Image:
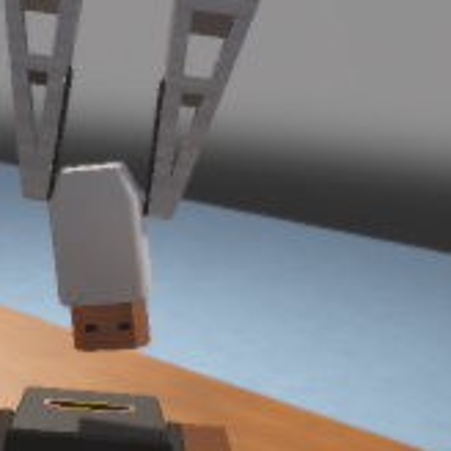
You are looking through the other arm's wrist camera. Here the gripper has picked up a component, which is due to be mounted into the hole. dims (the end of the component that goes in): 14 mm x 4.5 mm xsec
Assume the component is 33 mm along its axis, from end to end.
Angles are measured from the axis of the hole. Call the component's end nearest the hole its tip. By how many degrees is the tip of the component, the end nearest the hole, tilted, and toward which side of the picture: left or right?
10° to the right

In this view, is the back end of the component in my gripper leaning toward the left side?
Yes

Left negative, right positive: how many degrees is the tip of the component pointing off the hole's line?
10°

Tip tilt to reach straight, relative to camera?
9° toward the camera.

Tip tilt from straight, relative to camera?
9° away from the camera.

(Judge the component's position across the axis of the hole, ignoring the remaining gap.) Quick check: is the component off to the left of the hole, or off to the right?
It's off to the right.

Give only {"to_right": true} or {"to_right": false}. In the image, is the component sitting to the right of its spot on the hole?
{"to_right": true}
